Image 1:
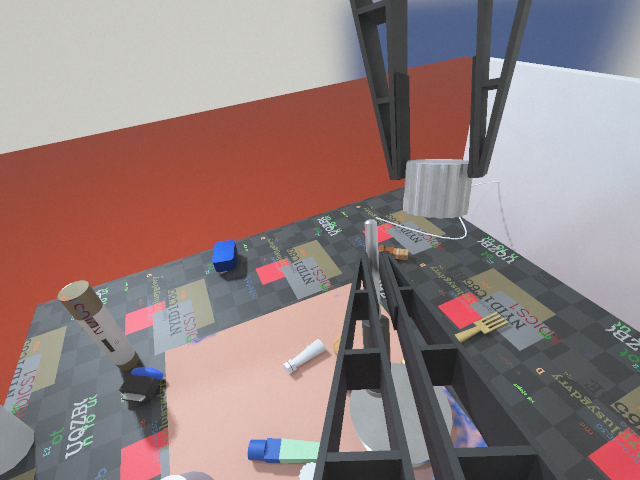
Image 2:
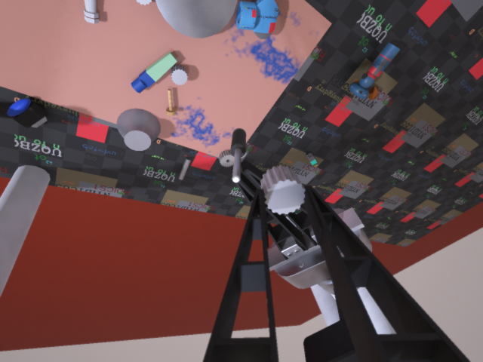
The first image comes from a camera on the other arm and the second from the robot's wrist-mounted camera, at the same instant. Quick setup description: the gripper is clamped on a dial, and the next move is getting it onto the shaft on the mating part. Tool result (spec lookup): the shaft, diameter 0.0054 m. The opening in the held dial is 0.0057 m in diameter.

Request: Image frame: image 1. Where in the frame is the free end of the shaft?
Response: (370,220)
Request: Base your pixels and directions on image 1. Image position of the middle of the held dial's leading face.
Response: (434,210)
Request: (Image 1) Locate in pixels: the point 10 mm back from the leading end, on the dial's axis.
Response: (437,184)
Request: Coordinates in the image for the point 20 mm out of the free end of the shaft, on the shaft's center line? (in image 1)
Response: (368,173)
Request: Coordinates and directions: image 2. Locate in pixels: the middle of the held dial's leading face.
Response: (278,182)
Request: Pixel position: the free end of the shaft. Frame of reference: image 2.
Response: (236,179)
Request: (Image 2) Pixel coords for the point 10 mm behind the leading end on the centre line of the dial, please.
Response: (282,190)
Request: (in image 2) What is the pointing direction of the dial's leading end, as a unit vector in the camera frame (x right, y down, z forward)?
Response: [-0.06, -0.49, 0.87]
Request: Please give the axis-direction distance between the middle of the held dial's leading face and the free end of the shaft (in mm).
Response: 5.2
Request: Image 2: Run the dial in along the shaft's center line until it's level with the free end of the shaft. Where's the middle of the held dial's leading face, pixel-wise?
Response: (278,178)
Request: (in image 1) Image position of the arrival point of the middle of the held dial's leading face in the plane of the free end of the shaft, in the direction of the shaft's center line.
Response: (434,223)
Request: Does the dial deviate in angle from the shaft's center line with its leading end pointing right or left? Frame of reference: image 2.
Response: Left
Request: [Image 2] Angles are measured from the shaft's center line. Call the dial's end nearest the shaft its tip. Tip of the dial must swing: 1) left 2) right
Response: 2
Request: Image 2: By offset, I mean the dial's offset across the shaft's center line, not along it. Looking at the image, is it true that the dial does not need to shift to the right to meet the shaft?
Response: Yes
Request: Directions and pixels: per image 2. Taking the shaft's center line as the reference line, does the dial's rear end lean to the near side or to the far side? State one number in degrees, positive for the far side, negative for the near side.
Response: 0
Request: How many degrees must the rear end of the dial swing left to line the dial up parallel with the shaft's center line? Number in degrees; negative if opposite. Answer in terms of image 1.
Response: 5
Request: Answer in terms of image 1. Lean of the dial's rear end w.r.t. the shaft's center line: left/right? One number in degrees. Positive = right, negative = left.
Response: 5
